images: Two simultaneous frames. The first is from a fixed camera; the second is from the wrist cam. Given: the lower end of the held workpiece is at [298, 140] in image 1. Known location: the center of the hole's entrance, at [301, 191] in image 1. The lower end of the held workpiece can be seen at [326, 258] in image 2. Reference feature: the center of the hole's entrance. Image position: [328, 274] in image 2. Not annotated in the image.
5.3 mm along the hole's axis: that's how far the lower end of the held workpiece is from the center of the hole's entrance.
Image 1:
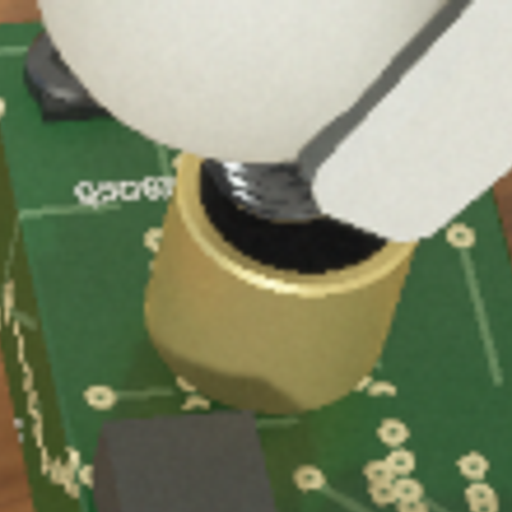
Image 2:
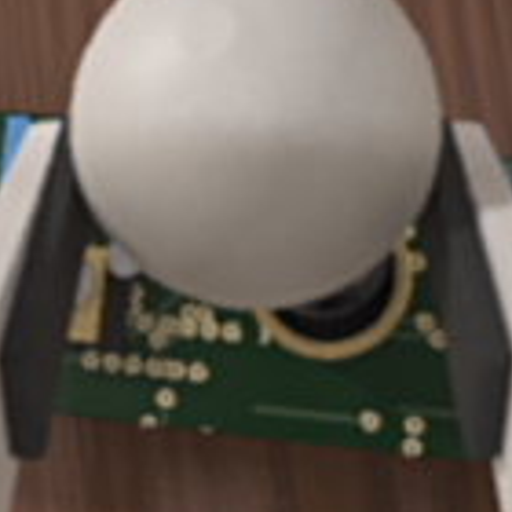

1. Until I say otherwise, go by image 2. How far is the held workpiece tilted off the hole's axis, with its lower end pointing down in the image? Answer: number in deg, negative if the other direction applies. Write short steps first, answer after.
Lower end at [326, 258]
30 mm back along its center line: [248, 109]
If it were straight, that would be at [307, 233]
The difference has a component of 127.9 px up in the image
At about 14.06 px/mm, that's 127.9 / 14.06 = 9.1 mm
Its upper end leans asin(9.1 / 30) = 18° that way, so its lower end points down in the image
Answer: 18
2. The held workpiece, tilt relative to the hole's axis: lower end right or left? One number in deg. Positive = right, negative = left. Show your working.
Lower end at [326, 258]
30 mm back along its center line: [248, 109]
If it were straight, that would be at [307, 233]
The difference has a component of 60.9 px left
At about 14.12 px/mm, that's 60.9 / 14.12 = 4.3 mm
Its upper end leans asin(4.3 / 30) = 8° that way, so its lower end points right
Answer: 8
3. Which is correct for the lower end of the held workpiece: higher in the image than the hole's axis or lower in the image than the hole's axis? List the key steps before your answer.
Lower end at [326, 258], hole at [328, 274]
Gap along the axis ≈ 5.3 mm
Pushed straight in, it lands at [329, 262]
Its miss has a component of 12.4 px up in the image
Scale that way ≈ 10.44 px/mm
Offset = 12.4 / 10.44 = 1.2 mm
Answer: higher
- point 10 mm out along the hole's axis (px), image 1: [330, 89]
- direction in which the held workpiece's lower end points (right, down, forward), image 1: [0.26, 0.27, 0.93]
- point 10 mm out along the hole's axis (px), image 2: [323, 269]
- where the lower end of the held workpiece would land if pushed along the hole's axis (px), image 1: [283, 193]
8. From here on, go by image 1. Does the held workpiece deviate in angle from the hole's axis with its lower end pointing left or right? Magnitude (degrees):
11° right
